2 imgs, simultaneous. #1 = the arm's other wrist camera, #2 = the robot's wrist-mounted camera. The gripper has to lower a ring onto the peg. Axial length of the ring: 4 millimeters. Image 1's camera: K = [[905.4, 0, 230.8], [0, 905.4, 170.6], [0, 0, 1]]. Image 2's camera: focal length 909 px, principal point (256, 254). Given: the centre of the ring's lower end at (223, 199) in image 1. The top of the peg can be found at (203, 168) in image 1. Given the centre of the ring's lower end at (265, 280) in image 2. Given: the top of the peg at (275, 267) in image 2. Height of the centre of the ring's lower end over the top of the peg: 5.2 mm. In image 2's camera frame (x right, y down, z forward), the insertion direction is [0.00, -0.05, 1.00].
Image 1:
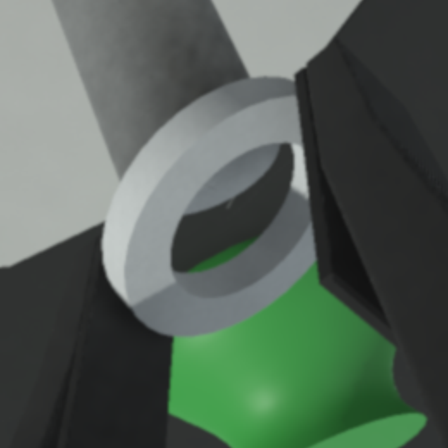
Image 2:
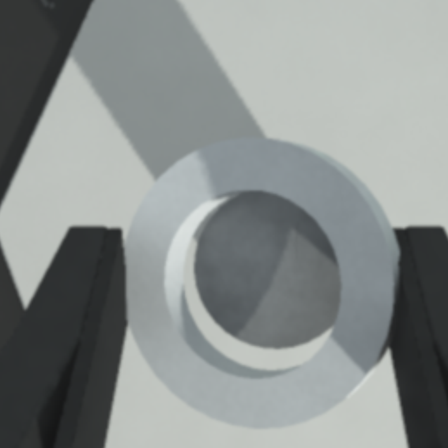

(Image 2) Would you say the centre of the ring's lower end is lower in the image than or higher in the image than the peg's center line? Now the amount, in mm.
0.9 mm lower

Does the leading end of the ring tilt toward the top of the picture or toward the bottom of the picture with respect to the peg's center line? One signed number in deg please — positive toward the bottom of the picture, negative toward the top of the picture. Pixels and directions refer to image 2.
-2

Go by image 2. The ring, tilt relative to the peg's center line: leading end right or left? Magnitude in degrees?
21° right

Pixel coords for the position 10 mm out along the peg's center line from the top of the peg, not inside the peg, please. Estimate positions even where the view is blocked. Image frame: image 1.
(238, 246)

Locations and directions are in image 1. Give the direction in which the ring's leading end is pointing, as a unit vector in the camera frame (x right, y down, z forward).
[-0.58, -0.52, 0.63]

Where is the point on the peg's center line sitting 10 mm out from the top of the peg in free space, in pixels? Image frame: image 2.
(278, 274)

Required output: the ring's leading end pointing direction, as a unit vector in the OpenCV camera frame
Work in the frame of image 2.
[0.36, -0.08, 0.93]

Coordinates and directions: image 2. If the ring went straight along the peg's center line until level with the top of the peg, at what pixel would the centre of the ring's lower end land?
(264, 276)

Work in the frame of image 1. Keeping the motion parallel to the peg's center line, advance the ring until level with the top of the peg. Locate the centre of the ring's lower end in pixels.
(206, 159)

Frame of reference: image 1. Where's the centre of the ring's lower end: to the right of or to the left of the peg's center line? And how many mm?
0.6 mm right
